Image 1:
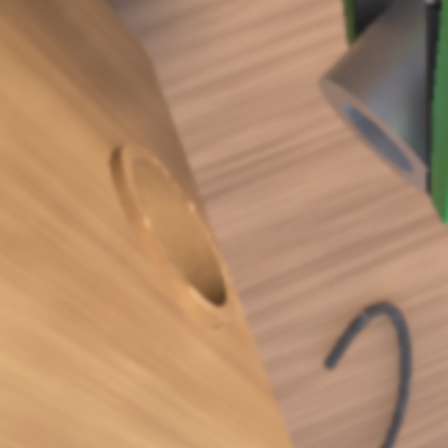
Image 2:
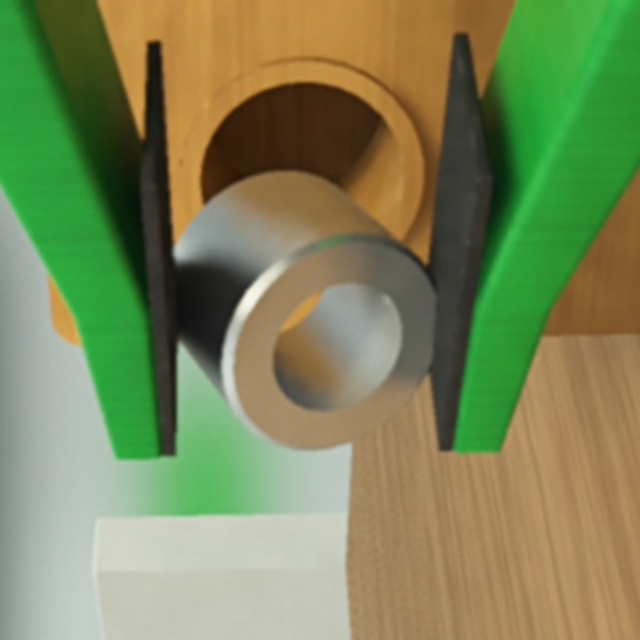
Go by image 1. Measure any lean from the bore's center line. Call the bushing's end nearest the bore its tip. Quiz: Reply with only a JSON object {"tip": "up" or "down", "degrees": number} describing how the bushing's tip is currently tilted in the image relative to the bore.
{"tip": "down", "degrees": 16}
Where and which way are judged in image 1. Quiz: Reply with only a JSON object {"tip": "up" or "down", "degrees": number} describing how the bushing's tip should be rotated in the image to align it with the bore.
{"tip": "up", "degrees": 16}
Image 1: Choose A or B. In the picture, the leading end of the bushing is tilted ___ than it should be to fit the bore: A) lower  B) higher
A
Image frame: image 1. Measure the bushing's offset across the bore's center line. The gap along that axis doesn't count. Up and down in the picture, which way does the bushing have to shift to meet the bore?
Up
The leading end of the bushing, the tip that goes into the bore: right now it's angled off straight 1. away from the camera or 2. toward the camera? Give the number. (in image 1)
2
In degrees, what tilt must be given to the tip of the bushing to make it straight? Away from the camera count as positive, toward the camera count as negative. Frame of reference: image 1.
+14°
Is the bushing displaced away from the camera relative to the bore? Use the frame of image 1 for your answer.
No
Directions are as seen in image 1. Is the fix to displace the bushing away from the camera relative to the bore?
Yes
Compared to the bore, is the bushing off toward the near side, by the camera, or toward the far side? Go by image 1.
Toward the near side, 4.4 mm.
